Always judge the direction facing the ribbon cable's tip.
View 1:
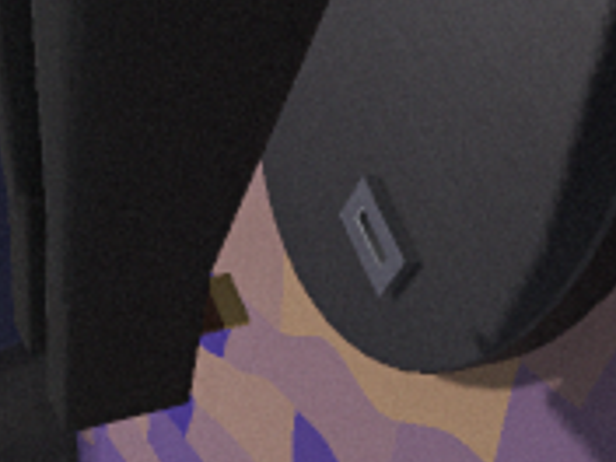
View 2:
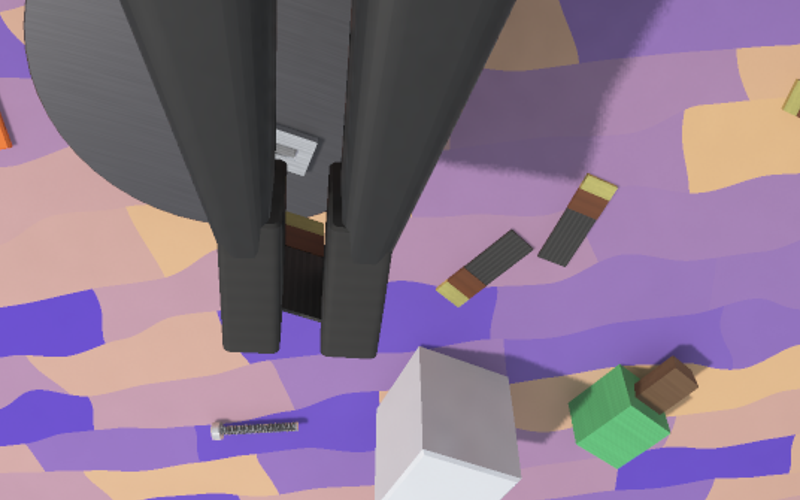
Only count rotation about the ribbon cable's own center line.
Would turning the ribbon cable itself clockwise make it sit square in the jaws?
yes

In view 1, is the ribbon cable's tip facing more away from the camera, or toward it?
away

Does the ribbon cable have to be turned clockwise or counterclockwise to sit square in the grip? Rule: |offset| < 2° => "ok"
clockwise
